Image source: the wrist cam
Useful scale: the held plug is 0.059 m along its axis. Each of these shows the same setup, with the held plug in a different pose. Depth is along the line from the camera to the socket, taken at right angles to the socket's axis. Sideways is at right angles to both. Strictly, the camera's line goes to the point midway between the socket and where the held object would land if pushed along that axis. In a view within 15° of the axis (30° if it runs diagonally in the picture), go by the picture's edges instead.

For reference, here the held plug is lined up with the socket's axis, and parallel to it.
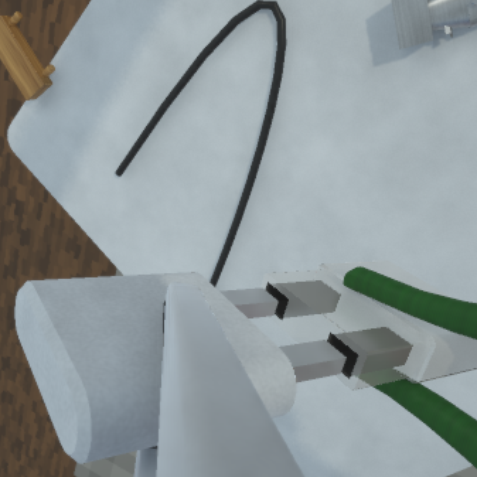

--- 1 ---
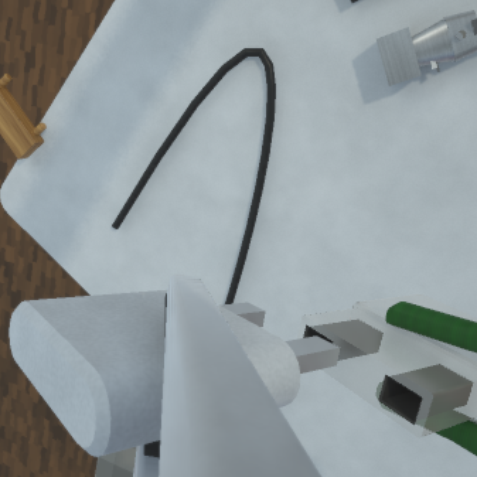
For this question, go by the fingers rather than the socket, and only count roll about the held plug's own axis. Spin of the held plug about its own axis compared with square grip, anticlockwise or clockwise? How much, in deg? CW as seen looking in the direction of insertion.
Anticlockwise, 11 deg

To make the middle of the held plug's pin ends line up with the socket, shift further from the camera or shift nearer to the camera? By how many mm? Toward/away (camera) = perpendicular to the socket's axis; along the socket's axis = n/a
Nearer, 11.9 mm
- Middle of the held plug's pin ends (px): (289, 330)
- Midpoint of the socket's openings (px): (354, 369)

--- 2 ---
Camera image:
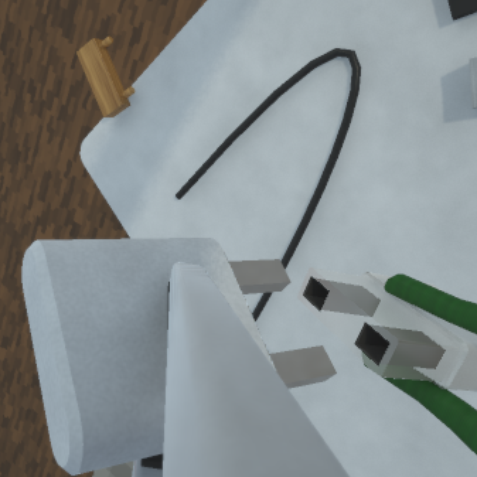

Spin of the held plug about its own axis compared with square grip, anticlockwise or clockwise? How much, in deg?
Clockwise, 29 deg

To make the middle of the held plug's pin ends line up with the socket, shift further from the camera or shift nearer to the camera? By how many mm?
Further, 2.5 mm
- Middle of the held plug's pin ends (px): (302, 316)
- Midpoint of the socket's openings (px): (341, 316)

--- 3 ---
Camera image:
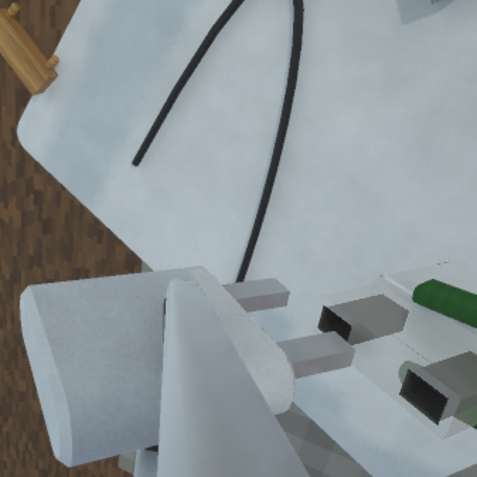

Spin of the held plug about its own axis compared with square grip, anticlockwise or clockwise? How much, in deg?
Clockwise, 1 deg

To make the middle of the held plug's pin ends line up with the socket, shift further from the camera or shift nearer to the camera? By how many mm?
Nearer, 12.2 mm
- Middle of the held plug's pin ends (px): (311, 317)
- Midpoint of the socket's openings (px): (374, 358)

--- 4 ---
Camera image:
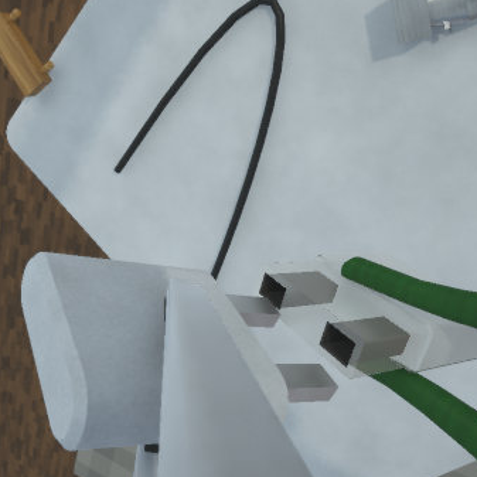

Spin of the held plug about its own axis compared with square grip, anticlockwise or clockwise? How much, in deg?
Clockwise, 9 deg

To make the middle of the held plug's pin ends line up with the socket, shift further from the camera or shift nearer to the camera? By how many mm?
Nearer, 2.0 mm
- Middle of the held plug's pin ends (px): (297, 344)
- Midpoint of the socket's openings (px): (302, 315)

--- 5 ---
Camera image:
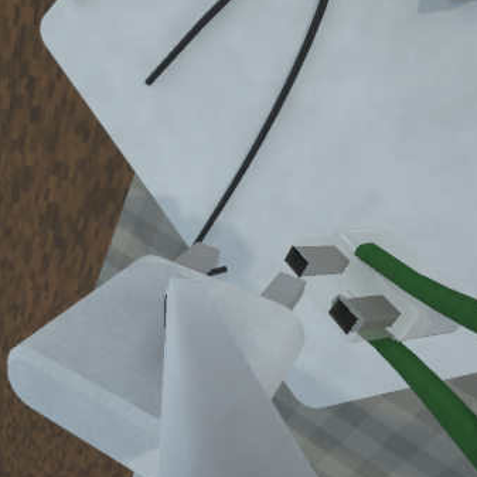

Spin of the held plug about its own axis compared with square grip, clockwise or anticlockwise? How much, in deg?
Anticlockwise, 3 deg

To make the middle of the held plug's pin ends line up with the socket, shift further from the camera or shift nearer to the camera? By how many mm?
Further, 7.4 mm
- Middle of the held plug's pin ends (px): (249, 266)
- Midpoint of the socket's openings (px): (318, 287)

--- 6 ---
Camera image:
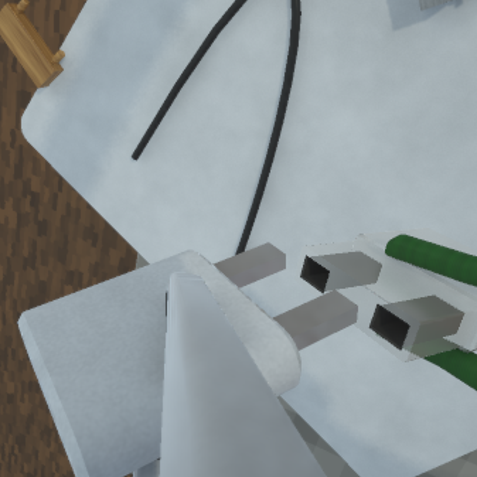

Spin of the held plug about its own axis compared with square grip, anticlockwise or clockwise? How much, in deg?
0 deg

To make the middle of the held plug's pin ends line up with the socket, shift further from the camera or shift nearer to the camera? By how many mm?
Nearer, 1.5 mm
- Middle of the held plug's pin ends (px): (310, 277)
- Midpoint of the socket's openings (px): (348, 298)

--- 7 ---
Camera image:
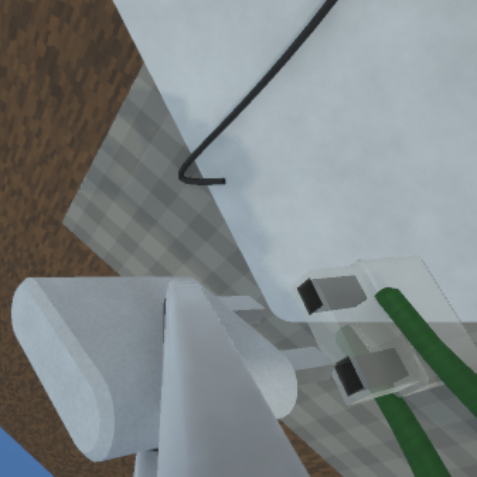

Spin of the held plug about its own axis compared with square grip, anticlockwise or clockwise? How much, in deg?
0 deg

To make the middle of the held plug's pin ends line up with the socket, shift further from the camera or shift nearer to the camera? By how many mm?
Further, 5.4 mm
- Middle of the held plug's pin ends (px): (287, 334)
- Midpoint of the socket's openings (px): (328, 334)
